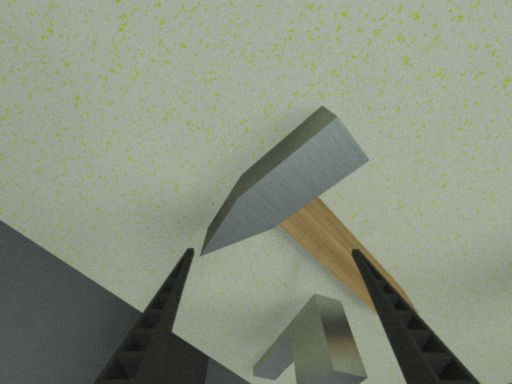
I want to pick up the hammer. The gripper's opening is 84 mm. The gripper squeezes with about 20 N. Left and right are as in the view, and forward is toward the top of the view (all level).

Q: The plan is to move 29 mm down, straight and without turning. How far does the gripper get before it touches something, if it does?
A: All the way

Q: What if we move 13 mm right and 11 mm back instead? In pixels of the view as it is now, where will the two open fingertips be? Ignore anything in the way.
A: [220, 265] and [371, 266]

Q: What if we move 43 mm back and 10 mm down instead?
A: [206, 288] and [333, 289]

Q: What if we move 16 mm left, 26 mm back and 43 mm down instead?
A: [190, 235] and [302, 236]

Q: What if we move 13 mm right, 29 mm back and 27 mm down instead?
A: [226, 253] and [347, 254]
